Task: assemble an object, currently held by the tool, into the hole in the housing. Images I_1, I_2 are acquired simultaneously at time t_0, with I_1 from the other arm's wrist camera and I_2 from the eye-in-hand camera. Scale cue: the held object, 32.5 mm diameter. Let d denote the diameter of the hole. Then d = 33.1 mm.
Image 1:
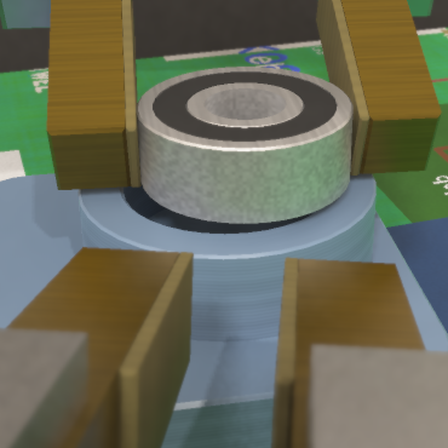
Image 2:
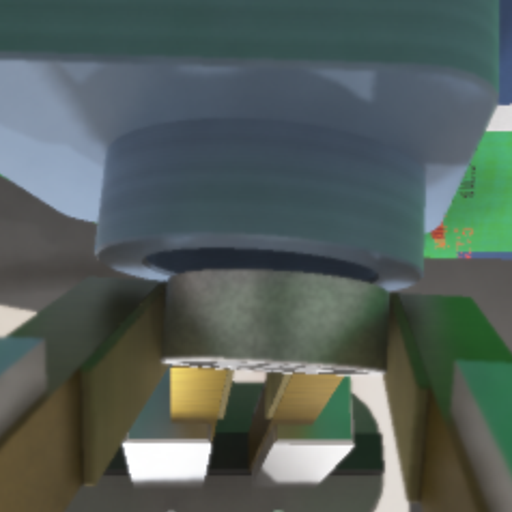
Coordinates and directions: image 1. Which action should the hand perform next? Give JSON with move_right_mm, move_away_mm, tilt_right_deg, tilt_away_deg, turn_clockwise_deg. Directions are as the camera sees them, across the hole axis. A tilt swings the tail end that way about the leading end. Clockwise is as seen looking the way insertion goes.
{"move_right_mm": -2.8, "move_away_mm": 1.7, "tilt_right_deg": 0, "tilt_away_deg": 0, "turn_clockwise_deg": 0}
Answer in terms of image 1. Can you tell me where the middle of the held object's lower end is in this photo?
(246, 172)
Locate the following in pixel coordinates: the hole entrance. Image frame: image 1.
(228, 180)
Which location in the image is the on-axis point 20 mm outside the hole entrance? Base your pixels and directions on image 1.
(226, 59)
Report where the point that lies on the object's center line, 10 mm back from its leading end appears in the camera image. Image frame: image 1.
(245, 113)
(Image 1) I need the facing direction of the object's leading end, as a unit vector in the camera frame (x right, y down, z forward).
[-0.02, 0.87, 0.49]
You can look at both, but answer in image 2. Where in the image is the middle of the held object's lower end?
(279, 289)
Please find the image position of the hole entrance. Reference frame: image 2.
(261, 272)
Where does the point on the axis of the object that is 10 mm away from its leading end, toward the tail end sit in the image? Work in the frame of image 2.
(275, 357)
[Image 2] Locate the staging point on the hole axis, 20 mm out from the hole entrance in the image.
(252, 412)
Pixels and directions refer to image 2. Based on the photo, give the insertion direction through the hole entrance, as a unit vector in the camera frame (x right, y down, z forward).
[0.05, -0.98, 0.19]
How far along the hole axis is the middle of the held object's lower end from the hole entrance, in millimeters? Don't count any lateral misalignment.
2 mm
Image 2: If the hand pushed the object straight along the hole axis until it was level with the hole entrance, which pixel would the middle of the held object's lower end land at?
(280, 275)
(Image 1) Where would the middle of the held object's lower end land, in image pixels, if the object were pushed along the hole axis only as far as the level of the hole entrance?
(246, 184)
